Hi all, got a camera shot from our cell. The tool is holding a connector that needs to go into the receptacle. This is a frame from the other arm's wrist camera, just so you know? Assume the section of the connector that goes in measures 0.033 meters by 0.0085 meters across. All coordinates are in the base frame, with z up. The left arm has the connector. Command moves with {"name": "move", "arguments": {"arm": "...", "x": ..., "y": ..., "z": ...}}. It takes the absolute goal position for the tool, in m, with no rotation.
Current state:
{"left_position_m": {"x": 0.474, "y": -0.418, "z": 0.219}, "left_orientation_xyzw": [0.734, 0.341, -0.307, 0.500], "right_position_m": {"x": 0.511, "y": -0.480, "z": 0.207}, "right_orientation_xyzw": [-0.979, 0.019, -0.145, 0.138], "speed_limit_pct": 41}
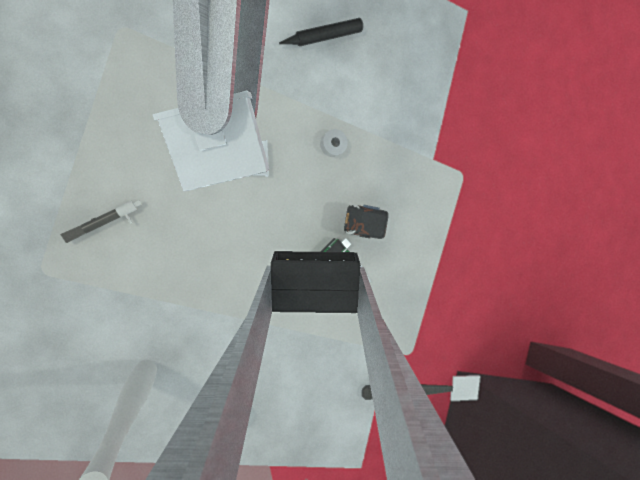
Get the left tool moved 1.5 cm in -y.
{"name": "move", "arguments": {"arm": "left", "x": 0.474, "y": -0.433, "z": 0.219}}

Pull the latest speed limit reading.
41%
